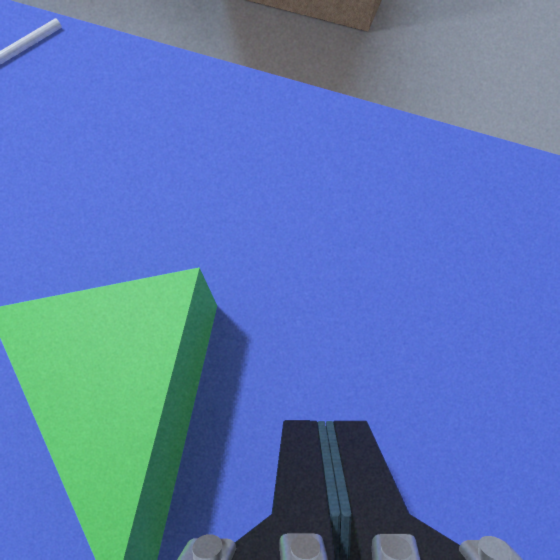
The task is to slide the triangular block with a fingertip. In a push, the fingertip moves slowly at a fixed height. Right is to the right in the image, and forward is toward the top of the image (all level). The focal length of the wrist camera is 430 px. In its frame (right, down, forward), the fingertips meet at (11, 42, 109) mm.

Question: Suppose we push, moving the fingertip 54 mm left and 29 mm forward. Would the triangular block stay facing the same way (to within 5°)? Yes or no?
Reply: No

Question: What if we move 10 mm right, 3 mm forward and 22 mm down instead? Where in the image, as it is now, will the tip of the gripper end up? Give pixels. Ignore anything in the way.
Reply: (350, 436)

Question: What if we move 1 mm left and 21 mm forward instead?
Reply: (318, 363)

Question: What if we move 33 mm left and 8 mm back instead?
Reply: (192, 482)
